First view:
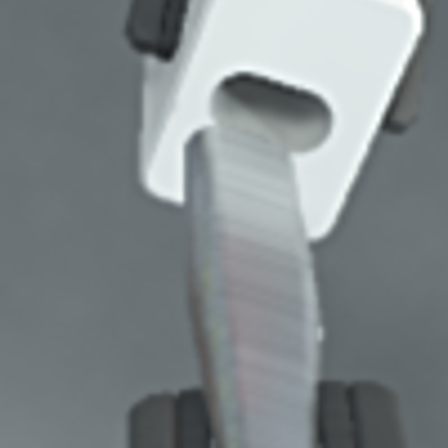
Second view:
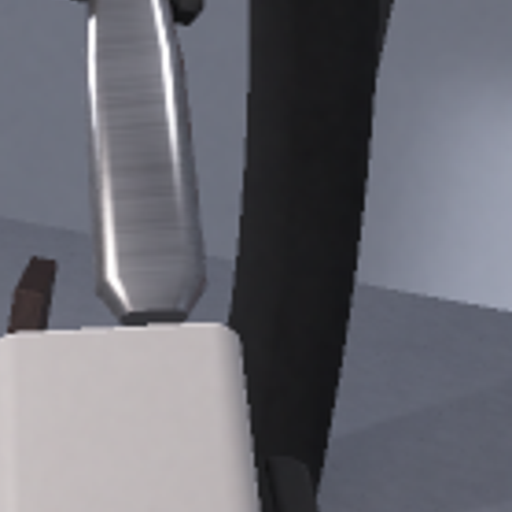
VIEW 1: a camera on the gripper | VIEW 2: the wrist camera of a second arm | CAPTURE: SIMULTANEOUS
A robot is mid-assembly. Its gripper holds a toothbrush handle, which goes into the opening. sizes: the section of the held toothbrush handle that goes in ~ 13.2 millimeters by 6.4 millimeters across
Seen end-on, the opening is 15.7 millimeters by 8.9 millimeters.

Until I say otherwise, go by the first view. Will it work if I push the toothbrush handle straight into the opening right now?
No. Move the toothbrush handle 4.1 mm right and 1.8 mm away from the camera. Then push it straight in.
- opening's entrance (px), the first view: (271, 113)
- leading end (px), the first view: (238, 145)
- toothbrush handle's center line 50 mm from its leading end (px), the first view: (261, 402)
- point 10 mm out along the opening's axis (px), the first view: (275, 151)
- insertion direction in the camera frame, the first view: [0.02, -0.45, 0.89]
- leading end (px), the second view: (153, 318)
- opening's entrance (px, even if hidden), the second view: (119, 408)
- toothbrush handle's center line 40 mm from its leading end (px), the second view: (131, 48)
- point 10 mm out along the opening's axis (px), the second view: (114, 328)
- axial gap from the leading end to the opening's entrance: 11.0 mm
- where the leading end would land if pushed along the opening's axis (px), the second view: (160, 406)
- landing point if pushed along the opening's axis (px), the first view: (235, 103)

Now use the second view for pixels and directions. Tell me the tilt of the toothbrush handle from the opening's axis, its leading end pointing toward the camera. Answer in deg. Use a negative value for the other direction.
-1
